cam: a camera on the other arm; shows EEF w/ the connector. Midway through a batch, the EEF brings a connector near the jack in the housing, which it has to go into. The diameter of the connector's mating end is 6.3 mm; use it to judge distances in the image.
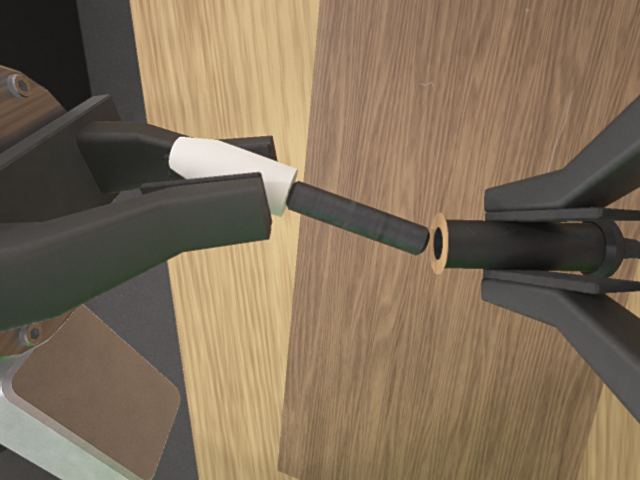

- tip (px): [425, 242]
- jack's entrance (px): [438, 243]
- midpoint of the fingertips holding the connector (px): [270, 183]
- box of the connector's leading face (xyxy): [420, 232, 430, 252]
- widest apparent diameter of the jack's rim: 33 px
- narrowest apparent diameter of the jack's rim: 10 px
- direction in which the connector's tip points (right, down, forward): [0.94, 0.34, 0.02]
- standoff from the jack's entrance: 3 mm
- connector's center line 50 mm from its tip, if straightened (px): [184, 236]
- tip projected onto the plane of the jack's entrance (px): [437, 243]

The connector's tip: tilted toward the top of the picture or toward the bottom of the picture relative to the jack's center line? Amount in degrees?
down, 18 degrees

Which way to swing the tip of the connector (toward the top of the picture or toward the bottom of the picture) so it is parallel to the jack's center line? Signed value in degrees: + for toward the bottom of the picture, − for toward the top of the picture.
-18

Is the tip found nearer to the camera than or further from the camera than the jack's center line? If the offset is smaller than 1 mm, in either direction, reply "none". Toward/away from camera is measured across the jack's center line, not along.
none
